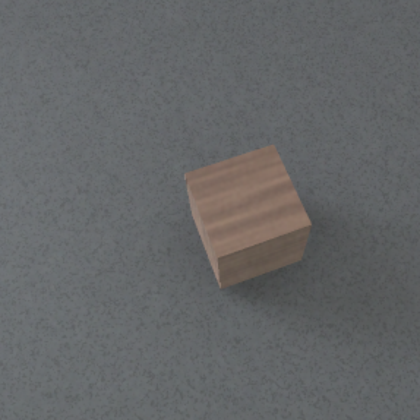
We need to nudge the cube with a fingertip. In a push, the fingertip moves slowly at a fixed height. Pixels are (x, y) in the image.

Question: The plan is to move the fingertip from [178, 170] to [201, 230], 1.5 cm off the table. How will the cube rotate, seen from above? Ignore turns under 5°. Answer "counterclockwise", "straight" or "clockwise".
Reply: counterclockwise
